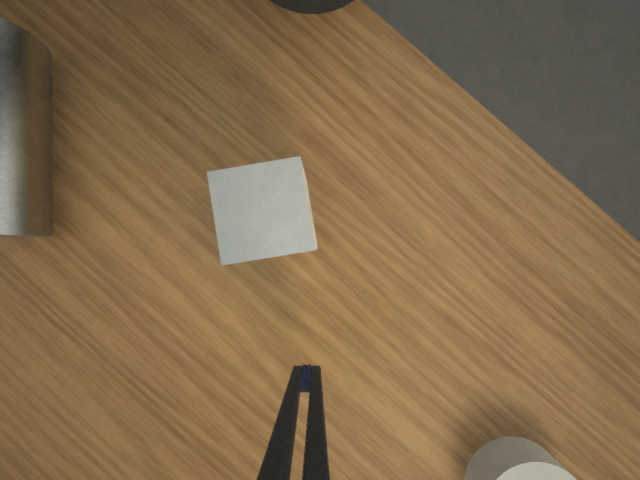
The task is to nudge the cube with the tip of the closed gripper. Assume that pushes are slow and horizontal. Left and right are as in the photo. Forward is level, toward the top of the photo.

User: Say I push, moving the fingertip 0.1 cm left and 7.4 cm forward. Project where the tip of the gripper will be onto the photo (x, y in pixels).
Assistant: (305, 238)

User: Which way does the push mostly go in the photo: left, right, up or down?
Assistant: up

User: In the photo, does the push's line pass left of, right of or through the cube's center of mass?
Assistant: Right of it

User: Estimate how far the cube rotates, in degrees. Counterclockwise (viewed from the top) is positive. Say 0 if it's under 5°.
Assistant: 12
